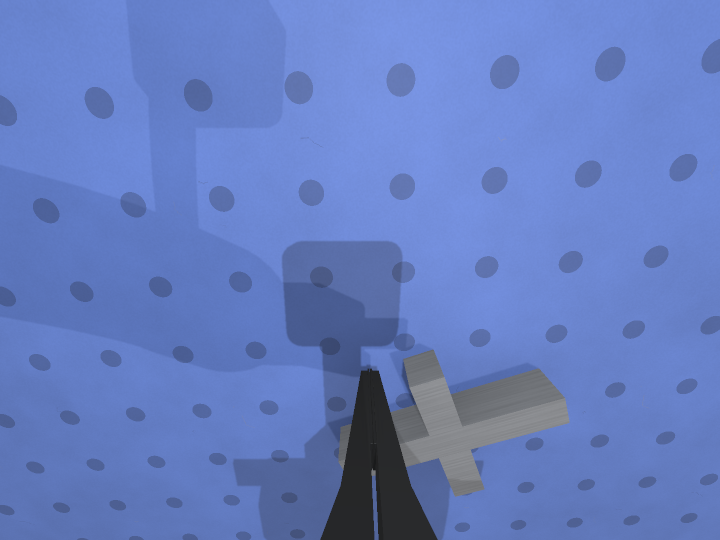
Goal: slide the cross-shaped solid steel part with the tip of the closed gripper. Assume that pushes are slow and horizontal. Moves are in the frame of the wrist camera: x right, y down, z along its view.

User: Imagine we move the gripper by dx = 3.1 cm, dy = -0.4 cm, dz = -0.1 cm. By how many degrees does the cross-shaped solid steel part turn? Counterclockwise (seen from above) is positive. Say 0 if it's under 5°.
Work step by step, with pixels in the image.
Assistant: The push goes from (369, 379) to (437, 372).
In the image, it goes mostly right.
The center of mass is at (444, 425). Projected to the push's height, it's at (443, 421).
The push's line passes above the center of mass.
Pushing right, above the center of mass, turns it clockwise.
Answer: -20

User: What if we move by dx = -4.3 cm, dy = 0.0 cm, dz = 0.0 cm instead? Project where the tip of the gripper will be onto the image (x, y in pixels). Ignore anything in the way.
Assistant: (275, 379)
